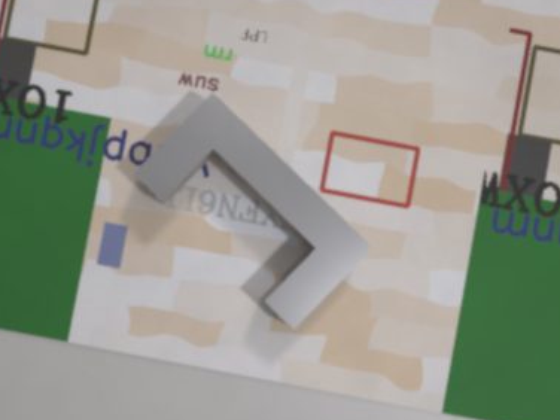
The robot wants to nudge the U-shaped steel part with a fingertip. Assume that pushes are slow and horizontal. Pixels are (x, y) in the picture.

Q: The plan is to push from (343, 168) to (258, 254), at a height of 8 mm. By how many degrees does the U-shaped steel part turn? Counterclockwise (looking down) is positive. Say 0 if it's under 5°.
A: -38
